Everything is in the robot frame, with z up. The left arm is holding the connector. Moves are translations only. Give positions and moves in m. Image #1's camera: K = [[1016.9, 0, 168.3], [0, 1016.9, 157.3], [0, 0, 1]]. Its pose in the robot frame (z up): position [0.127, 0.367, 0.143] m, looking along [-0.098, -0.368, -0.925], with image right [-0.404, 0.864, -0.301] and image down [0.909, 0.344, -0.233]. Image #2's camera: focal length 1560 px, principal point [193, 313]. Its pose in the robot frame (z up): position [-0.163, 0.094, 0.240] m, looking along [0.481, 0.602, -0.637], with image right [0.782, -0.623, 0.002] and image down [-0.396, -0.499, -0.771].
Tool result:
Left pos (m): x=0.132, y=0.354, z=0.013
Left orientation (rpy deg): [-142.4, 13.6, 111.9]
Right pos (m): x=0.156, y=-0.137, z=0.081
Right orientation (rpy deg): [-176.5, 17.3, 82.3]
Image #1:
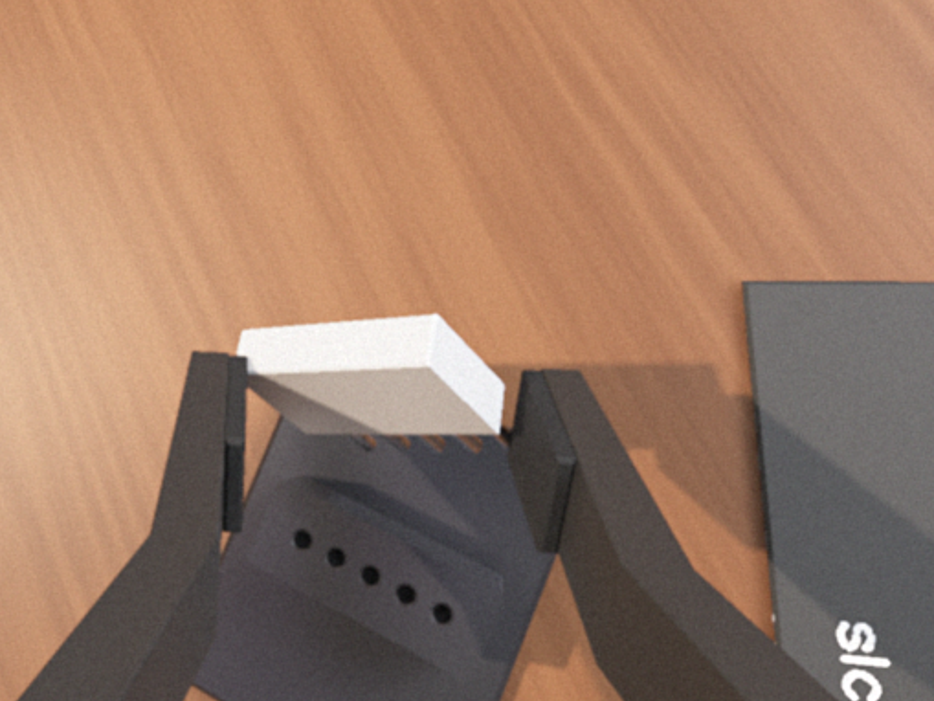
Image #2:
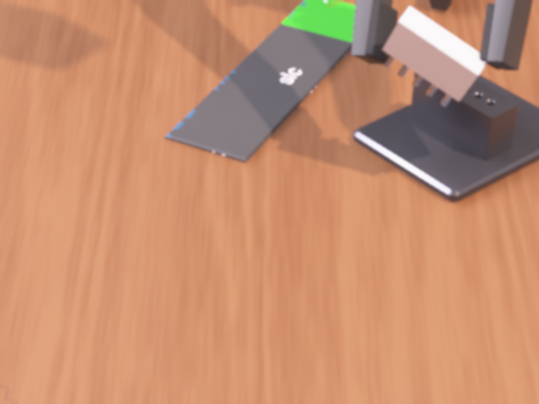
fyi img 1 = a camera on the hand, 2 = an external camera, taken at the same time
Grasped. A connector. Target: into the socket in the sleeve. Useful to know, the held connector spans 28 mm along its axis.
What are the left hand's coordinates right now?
x=0.132, y=0.354, z=0.013
